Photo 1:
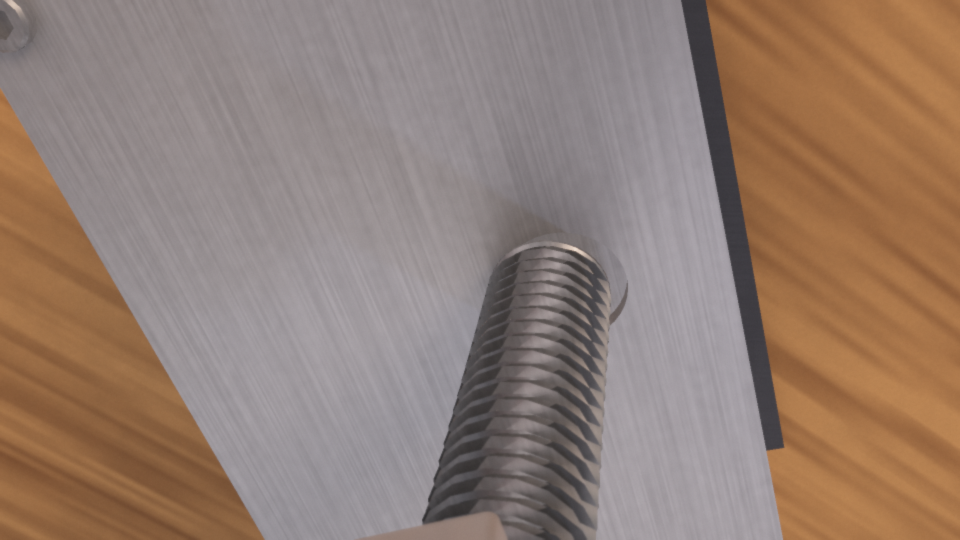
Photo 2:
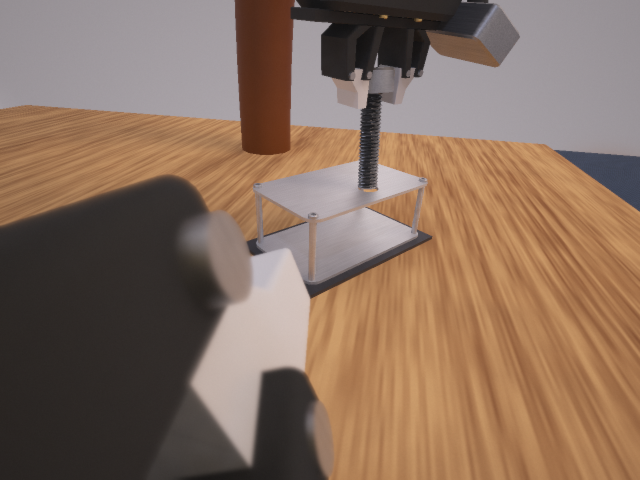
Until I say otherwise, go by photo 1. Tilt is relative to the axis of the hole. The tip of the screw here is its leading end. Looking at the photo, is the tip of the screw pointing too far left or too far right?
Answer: It's pointing too far right.
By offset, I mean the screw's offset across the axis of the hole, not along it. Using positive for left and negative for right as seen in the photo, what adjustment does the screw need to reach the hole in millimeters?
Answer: -1.6 mm
